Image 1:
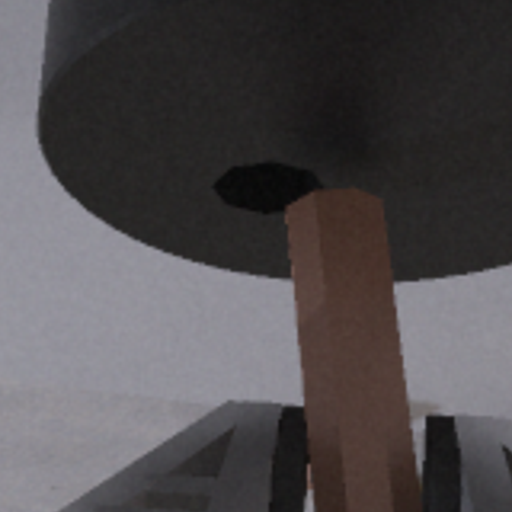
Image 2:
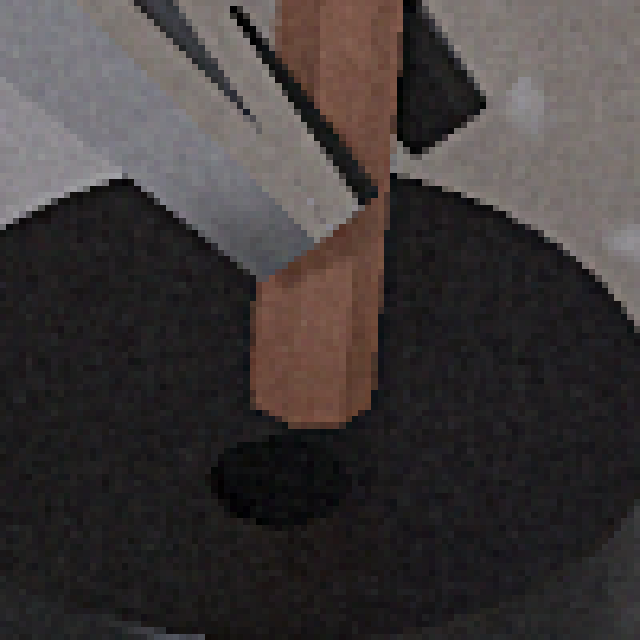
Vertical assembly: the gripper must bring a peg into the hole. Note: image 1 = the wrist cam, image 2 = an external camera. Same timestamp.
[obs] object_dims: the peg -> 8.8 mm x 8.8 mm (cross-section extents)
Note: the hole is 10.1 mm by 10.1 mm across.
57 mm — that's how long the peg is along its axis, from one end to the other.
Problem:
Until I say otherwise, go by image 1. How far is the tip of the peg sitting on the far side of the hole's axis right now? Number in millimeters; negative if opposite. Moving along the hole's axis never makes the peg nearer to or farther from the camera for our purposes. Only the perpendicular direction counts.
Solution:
-2.2

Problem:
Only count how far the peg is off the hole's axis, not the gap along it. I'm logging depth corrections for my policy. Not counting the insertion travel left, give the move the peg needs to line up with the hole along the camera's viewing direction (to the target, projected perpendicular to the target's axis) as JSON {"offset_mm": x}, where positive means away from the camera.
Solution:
{"offset_mm": 2.2}
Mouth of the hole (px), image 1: (268, 188)
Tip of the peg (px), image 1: (334, 212)
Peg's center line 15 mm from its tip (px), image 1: (351, 363)
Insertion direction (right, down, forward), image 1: [0.03, -0.85, 0.53]
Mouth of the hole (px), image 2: (278, 481)
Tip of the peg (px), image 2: (310, 391)
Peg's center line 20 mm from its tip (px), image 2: (327, 162)
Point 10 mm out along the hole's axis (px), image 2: (282, 376)
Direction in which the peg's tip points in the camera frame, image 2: [-0.07, 0.86, 0.50]
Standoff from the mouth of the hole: 3.6 mm
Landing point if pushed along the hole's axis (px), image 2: (308, 428)
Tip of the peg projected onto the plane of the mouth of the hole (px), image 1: (333, 178)

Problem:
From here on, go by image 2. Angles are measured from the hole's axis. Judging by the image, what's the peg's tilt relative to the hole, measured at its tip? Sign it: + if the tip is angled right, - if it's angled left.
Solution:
-1.7°
